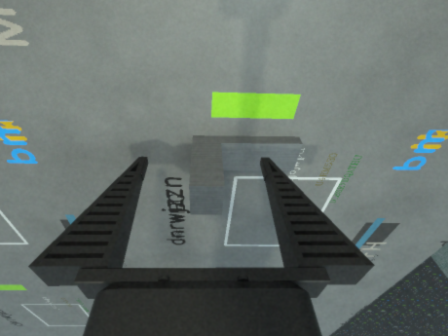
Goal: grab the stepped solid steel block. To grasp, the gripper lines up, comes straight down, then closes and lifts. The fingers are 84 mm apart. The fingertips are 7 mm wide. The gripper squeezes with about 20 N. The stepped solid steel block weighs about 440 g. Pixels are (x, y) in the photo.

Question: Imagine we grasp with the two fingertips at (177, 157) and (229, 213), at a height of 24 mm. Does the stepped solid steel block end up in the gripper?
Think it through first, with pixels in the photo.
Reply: Way in: clear.
The fingers overlap it by 28 mm from their tips.
They meet a corner or a slope.
That's too steep for friction to hold.
Answer: No.
